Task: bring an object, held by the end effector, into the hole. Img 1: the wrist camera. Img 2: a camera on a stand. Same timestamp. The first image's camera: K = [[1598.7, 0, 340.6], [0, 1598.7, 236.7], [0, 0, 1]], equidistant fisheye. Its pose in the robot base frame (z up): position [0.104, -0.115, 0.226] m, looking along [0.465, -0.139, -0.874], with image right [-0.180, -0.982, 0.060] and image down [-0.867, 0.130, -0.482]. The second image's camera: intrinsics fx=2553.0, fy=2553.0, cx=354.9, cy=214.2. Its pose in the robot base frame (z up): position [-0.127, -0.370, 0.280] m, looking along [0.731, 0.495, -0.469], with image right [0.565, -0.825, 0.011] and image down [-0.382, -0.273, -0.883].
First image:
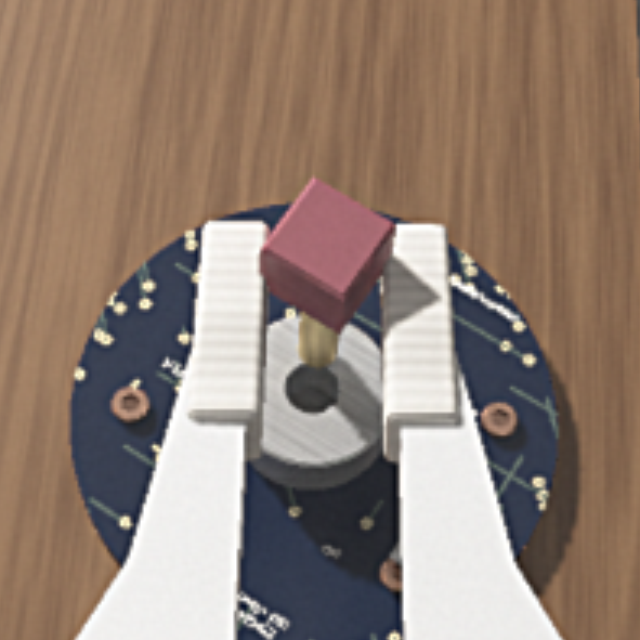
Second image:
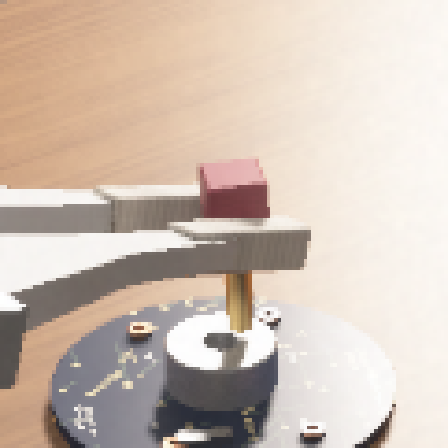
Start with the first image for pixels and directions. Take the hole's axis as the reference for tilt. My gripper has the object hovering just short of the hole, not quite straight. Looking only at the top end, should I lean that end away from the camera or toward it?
Away from the camera.
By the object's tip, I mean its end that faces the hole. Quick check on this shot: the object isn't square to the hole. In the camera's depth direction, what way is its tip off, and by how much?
Away from the camera, 2°
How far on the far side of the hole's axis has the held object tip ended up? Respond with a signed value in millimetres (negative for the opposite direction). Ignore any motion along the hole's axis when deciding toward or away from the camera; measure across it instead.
4.4
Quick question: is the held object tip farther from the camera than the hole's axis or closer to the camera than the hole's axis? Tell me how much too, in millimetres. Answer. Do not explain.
farther, 4.4 mm
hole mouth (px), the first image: (312, 388)
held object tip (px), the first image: (317, 349)
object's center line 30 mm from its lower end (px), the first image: (328, 237)
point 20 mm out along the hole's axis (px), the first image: (321, 314)
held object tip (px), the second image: (240, 325)
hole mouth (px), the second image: (220, 340)
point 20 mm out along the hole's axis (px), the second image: (219, 240)
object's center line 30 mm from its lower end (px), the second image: (232, 175)
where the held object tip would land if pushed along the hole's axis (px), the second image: (240, 332)
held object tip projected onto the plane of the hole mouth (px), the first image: (317, 354)
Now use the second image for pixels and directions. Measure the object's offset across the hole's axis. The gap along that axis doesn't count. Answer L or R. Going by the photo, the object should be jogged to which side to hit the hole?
L
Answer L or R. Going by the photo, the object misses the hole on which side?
R
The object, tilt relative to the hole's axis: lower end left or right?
right
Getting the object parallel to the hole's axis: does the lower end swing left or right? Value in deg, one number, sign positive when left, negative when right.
2
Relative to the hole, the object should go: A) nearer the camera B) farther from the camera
A
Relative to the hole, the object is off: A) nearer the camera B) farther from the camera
B
